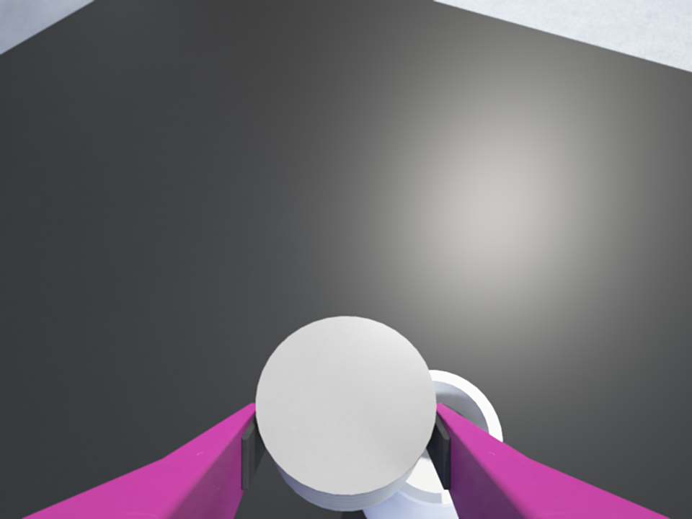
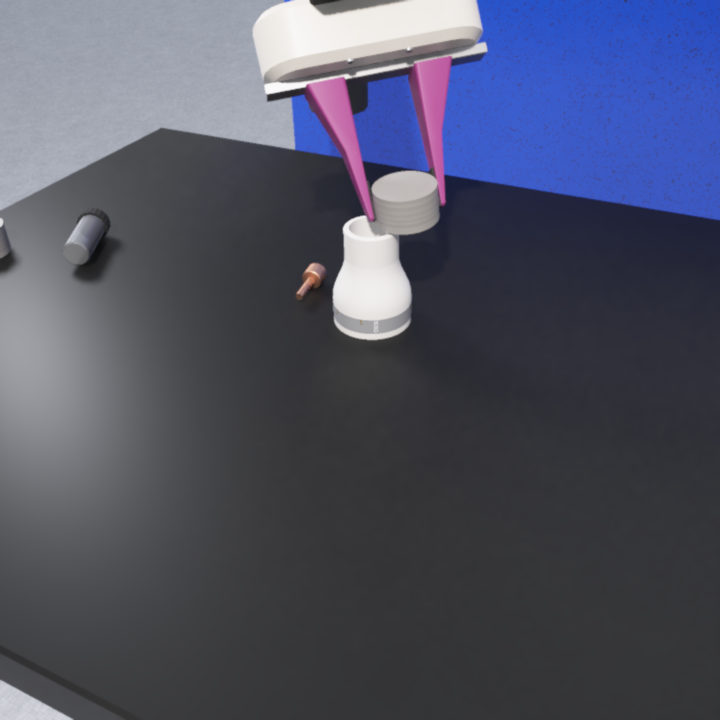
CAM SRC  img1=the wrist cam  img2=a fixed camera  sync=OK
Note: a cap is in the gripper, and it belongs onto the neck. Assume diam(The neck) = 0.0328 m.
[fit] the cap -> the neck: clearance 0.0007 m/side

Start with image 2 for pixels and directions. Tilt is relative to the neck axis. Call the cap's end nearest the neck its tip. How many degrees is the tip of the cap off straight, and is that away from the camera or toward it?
3°, away from the camera
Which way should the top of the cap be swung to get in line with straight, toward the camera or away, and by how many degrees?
Away from the camera, 3°
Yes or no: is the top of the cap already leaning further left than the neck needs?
yes
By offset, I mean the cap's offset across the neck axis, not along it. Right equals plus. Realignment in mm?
-21.3 mm
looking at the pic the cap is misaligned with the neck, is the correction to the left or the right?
to the left
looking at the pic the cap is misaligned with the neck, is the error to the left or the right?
to the right
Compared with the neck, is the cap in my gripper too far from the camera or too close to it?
It's too far from the camera.
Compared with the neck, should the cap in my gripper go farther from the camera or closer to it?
It should go closer to the camera.
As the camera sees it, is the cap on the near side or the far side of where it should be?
the far side
